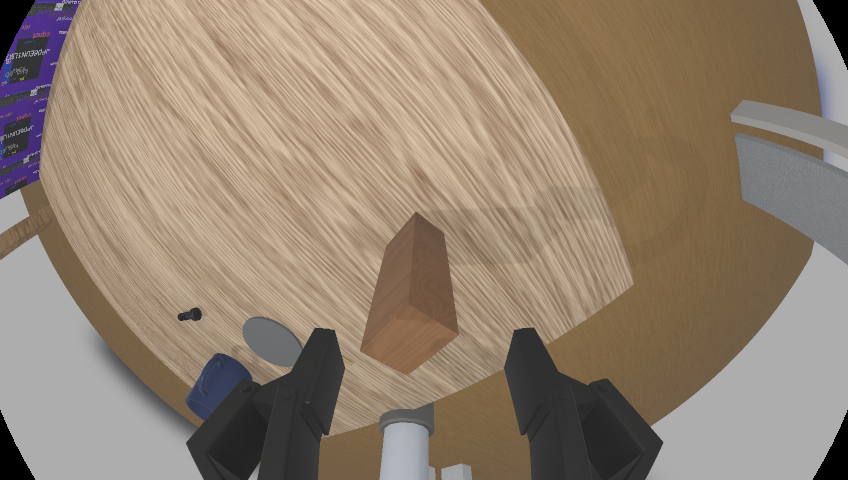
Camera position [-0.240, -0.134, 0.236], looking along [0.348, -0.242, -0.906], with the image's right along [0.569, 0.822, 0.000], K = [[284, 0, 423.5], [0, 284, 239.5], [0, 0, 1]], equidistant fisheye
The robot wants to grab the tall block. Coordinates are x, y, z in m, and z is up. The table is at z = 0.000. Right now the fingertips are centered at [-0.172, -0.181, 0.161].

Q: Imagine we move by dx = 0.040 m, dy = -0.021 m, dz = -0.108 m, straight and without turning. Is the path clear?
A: No.

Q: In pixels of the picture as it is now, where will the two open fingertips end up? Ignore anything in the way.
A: [389, 288] and [473, 288]

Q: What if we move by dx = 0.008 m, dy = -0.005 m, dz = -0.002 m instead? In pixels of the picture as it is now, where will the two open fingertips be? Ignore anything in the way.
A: [347, 362] and [505, 361]

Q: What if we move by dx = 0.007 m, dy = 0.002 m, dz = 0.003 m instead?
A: [355, 364] and [521, 362]

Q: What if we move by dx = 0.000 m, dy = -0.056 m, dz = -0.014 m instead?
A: [277, 363] and [397, 374]

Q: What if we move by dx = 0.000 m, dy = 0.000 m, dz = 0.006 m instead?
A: [337, 360] and [513, 360]
